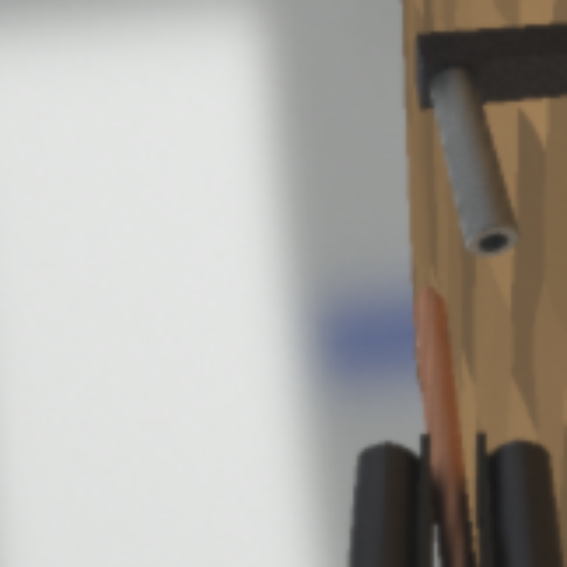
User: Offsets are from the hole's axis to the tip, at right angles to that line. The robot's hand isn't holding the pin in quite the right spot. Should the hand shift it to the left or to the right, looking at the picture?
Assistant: It should shift it to the right.
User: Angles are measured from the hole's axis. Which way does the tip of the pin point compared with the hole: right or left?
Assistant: Right
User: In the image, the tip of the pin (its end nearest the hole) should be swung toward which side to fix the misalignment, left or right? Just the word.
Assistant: left
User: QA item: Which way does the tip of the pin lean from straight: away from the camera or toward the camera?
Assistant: The tip leans 3° toward the camera.
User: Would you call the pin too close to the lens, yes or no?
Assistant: Yes
